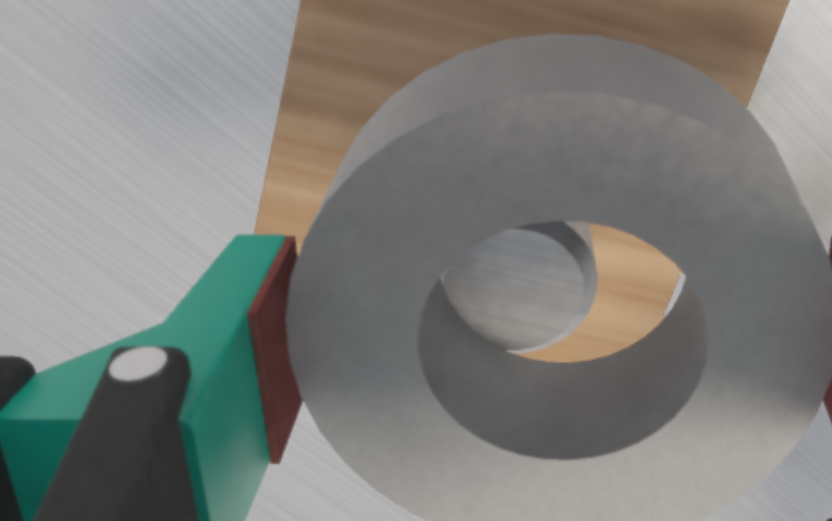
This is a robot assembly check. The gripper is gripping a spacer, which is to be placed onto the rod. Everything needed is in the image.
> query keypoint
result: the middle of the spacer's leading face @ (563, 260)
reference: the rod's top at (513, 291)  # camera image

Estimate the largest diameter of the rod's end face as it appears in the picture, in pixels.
142 px

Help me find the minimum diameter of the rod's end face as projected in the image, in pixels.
120 px

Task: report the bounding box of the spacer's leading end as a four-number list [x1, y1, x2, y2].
[325, 34, 801, 444]

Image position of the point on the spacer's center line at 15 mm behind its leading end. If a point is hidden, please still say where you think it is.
(563, 329)

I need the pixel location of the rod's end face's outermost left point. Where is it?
(442, 295)

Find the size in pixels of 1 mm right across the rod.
7.6

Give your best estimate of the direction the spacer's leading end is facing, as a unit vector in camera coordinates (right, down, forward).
[0.00, -0.41, 0.91]

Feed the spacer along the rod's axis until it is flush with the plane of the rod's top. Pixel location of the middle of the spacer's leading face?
(562, 253)

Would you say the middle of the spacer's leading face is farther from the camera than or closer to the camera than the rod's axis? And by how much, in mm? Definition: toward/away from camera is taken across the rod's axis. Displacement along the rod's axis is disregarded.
Closer, 5.4 mm

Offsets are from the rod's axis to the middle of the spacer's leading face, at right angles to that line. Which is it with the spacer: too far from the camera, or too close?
Too close to the camera, 5.4 mm.

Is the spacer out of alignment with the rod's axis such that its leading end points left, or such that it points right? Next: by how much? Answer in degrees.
Right, 3°
